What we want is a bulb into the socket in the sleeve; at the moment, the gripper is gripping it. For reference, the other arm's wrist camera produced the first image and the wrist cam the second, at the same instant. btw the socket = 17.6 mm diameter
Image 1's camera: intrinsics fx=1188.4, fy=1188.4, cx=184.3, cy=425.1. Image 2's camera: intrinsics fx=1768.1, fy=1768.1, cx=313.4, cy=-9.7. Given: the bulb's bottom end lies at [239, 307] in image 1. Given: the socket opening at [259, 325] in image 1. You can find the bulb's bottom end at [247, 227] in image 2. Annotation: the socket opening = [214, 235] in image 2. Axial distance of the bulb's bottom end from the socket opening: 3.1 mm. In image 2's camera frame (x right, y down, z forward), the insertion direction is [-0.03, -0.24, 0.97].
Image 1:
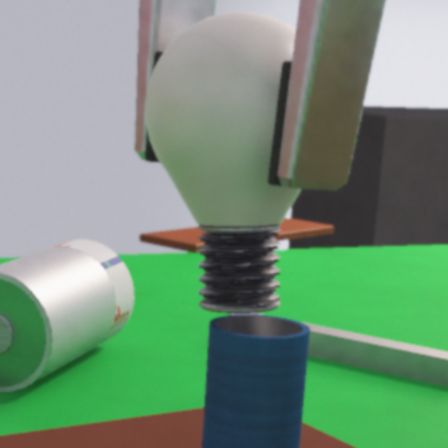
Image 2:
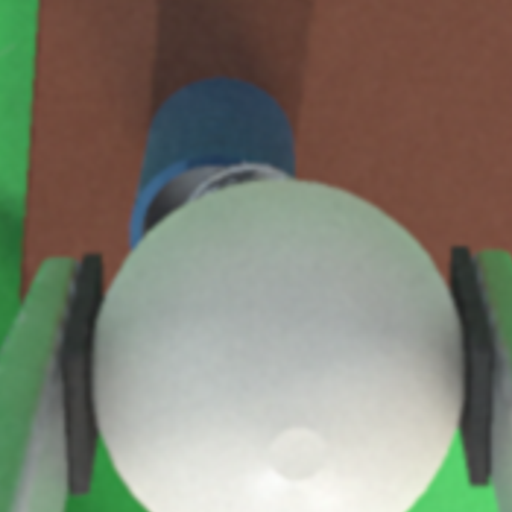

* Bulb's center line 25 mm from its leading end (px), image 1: [239, 181]
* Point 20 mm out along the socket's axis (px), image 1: [266, 226]
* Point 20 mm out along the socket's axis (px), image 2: [208, 303]
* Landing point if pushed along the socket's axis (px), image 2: [248, 218]
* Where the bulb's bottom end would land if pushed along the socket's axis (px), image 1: [238, 322]
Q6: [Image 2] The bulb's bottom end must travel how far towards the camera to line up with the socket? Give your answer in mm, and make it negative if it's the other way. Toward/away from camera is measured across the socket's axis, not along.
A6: -2.4
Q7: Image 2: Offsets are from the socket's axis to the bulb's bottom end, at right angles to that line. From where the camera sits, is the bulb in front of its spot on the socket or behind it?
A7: in front
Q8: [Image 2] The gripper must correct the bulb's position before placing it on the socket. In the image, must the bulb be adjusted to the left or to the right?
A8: To the left
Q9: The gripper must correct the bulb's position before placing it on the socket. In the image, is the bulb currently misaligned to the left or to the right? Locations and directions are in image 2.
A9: To the right
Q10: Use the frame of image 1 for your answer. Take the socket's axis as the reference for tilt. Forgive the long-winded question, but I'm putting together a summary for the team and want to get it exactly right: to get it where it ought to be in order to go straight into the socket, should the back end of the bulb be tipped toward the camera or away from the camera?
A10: Toward
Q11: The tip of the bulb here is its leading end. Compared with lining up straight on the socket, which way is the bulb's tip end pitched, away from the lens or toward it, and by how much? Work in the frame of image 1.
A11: Toward the lens, 3°
